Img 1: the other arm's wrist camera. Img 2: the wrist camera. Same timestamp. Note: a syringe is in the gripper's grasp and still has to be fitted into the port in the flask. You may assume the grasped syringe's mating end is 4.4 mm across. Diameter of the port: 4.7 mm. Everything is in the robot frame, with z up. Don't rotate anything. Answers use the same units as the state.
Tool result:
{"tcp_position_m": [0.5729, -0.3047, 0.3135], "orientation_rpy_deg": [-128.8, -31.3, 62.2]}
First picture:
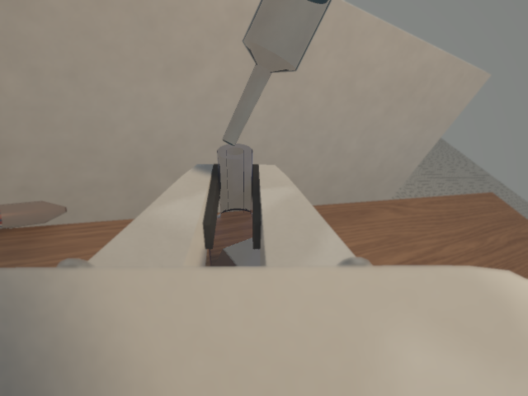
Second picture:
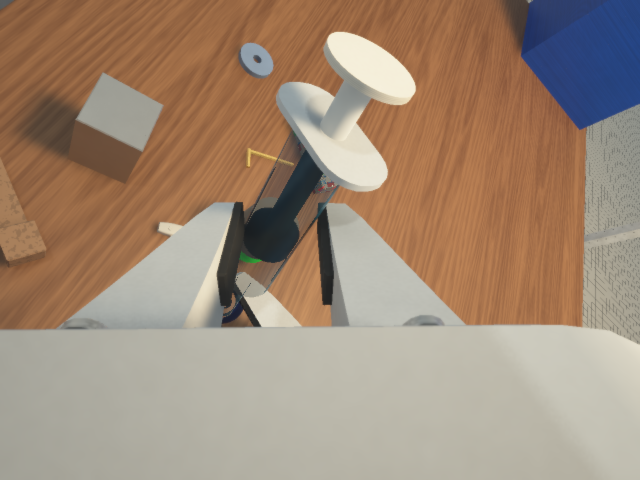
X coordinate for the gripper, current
0.5729
